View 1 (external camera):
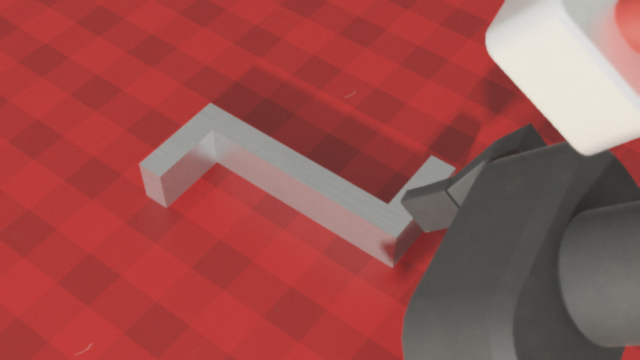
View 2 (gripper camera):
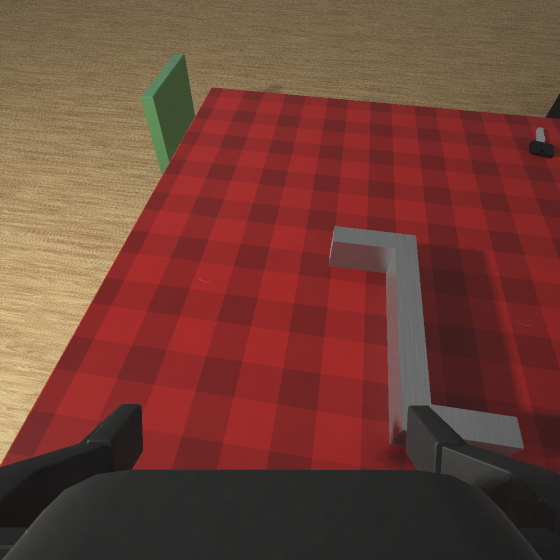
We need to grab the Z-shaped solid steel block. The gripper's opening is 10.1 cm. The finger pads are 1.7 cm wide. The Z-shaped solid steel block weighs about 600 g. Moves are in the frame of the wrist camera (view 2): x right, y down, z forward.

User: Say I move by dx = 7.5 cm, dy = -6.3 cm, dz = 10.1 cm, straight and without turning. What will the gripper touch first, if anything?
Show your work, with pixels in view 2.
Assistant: Path of the gripper's tip: (275, 428) to (392, 270)
Height above the table: 5.7 cm to 1.7 cm
Nothing is in the way.
Answer: Nothing
